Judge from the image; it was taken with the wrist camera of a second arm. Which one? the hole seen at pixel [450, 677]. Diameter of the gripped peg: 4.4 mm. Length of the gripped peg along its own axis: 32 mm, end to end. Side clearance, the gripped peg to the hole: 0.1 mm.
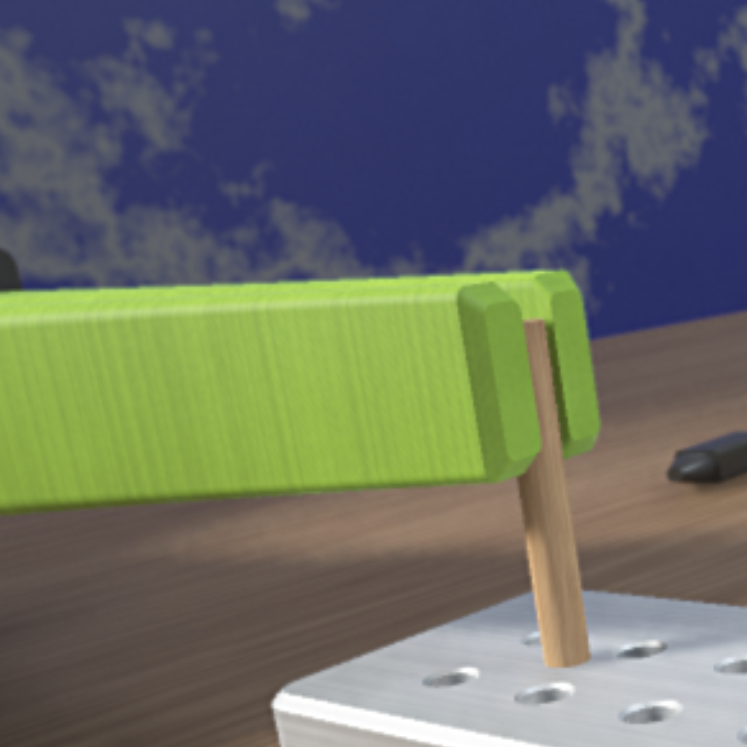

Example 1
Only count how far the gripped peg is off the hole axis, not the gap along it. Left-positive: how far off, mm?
-10.9 mm

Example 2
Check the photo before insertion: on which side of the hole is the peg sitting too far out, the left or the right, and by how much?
The right, 10.9 mm

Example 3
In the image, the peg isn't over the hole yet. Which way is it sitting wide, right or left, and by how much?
Right, 10.9 mm
